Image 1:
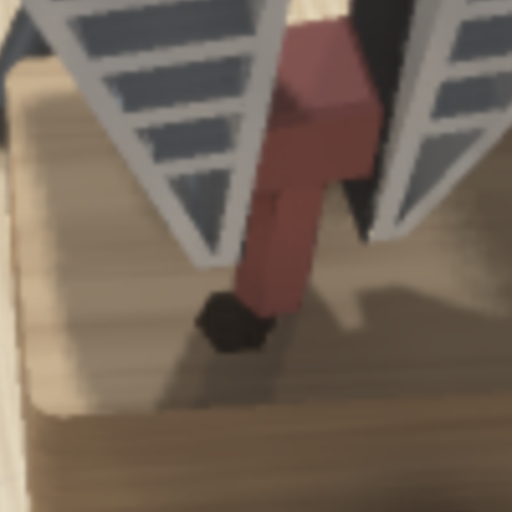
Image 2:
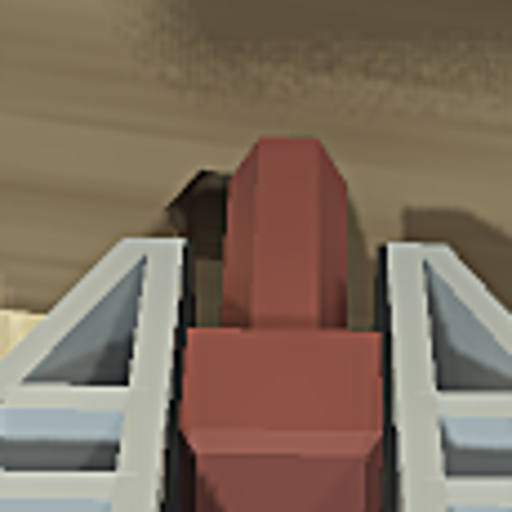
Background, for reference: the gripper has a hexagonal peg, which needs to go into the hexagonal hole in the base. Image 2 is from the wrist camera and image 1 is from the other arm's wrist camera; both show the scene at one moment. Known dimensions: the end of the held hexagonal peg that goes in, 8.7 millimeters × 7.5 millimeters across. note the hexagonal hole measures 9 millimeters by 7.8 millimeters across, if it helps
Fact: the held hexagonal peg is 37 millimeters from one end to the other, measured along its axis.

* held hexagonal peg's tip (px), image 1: (271, 285)
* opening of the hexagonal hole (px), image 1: (236, 320)
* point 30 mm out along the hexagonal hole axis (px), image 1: (258, 145)
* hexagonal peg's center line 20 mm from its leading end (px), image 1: (288, 174)
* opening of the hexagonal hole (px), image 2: (224, 218)
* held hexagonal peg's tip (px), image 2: (287, 181)
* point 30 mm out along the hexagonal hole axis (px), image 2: (208, 476)
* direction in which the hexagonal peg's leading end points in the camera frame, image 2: [-0.01, -0.56, 0.83]
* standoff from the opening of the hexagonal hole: 0.2 mm
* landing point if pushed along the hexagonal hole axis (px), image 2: (287, 179)
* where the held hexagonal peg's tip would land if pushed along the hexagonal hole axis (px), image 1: (270, 287)

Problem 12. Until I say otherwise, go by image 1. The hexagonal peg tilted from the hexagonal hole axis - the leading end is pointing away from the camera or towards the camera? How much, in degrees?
1 degree away

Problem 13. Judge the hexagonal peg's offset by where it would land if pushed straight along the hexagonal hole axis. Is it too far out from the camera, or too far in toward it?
Too far out from the camera, 5.0 mm.

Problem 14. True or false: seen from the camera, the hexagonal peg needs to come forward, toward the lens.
True

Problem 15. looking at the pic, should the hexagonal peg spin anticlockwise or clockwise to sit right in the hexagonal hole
clockwise

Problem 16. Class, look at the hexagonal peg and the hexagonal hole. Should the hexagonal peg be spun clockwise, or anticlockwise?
clockwise
